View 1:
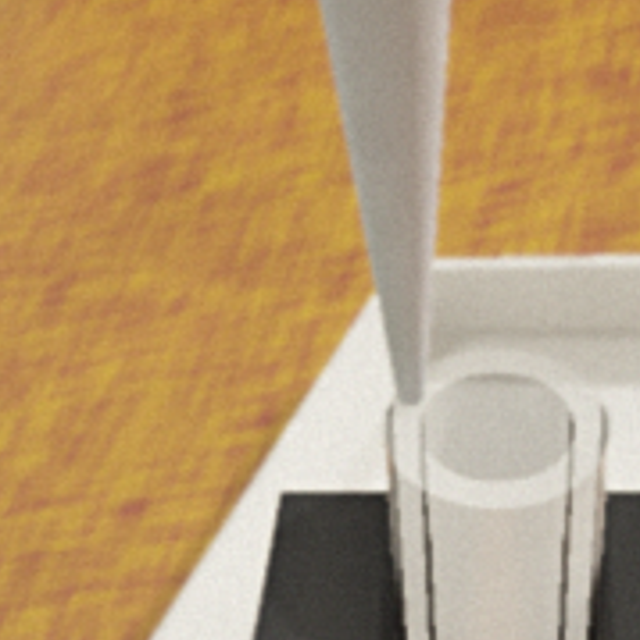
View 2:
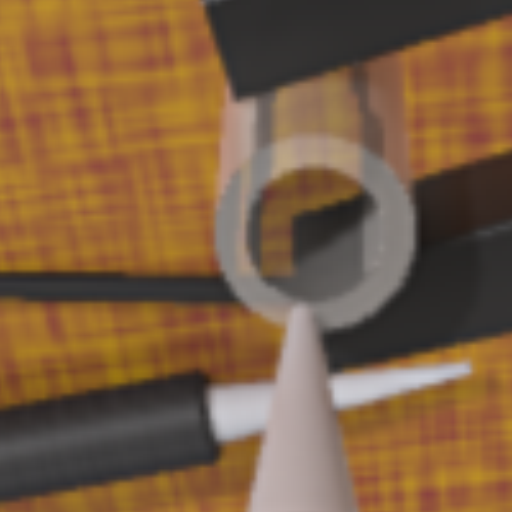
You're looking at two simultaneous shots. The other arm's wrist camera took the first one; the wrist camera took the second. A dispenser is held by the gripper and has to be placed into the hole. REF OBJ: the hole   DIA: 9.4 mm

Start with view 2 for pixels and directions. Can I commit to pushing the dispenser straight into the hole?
Not yet. Move the dispenser 0.8 mm to the right and 5.8 mm nearer to the camera. Then slide it straight in.
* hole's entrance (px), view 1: (496, 425)
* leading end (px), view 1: (410, 395)
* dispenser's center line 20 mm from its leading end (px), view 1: (392, 119)
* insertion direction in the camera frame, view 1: [0.00, 0.63, 0.78]
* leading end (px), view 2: (302, 317)
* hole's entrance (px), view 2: (314, 235)
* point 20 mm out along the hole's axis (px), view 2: (314, 361)
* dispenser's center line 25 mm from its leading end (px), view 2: (303, 488)
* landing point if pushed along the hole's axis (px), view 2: (302, 316)
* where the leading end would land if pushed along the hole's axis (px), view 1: (410, 397)
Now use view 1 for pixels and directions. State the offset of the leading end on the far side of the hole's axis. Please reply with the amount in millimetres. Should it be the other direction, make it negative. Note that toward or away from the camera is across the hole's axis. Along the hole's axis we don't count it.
+2.7
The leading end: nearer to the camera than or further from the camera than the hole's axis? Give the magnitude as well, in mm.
further, 2.7 mm
